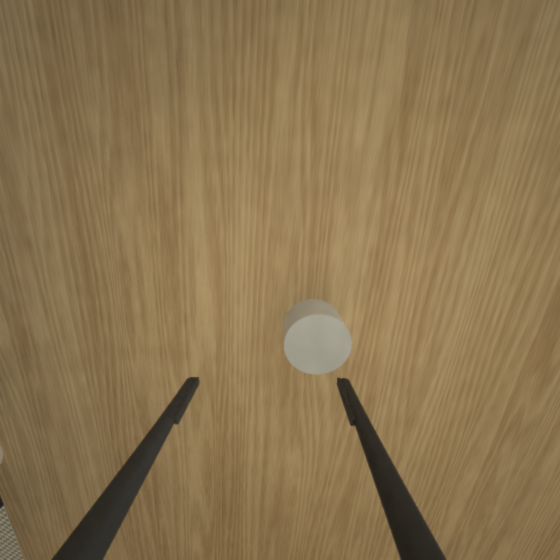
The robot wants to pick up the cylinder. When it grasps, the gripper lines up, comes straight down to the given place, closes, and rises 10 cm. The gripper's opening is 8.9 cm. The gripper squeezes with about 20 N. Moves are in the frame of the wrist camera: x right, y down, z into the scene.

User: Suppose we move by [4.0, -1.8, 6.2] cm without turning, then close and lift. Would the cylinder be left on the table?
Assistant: No
